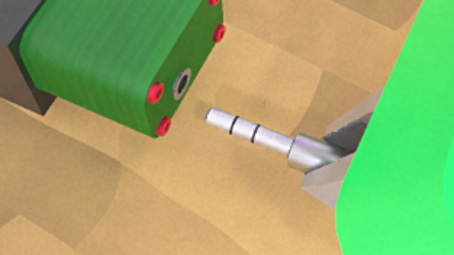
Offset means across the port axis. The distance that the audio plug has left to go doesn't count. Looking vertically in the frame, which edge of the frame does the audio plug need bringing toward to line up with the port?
The top edge
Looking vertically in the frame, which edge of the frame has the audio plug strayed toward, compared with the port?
The bottom edge
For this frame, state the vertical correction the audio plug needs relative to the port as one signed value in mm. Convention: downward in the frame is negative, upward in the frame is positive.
+5.9 mm
